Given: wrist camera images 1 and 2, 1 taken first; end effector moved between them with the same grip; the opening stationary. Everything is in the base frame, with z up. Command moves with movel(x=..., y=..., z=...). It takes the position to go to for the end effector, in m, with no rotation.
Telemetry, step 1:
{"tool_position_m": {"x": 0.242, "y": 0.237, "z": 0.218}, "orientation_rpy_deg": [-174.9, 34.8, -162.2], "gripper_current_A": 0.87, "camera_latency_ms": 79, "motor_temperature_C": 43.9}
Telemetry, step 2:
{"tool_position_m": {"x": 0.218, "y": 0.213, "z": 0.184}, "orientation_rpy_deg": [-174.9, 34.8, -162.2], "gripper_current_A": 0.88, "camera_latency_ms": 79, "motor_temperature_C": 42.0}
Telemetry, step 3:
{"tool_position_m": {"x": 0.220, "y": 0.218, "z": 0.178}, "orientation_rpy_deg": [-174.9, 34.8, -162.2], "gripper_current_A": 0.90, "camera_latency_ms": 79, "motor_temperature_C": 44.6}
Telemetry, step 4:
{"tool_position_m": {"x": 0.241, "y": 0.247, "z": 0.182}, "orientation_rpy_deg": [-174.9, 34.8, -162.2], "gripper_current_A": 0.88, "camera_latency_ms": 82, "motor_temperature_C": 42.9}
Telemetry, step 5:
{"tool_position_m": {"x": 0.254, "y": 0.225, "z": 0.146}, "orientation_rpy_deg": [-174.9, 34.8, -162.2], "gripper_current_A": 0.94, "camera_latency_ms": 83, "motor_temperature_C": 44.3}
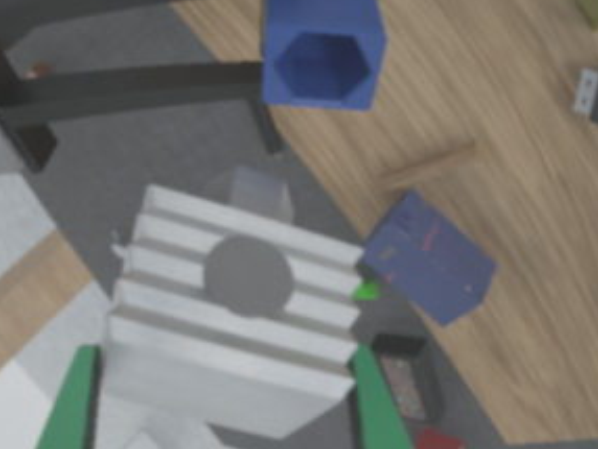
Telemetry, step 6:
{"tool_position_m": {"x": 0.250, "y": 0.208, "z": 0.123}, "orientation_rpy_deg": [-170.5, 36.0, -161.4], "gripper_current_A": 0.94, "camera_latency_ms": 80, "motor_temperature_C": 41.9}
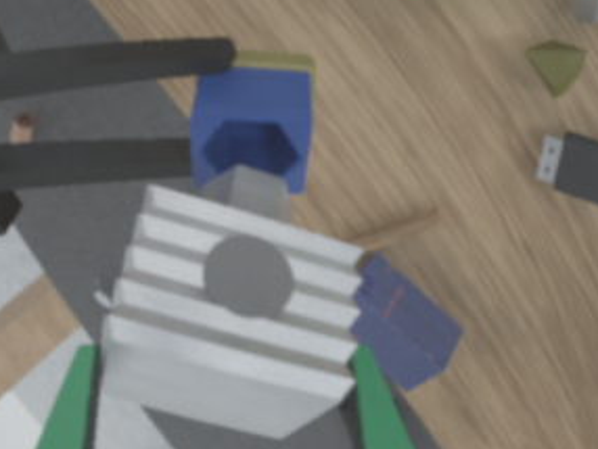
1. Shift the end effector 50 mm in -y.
movel(x=0.250, y=0.158, z=0.123)
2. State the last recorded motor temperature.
41.9 C
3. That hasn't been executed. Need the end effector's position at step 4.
{"x": 0.241, "y": 0.247, "z": 0.182}
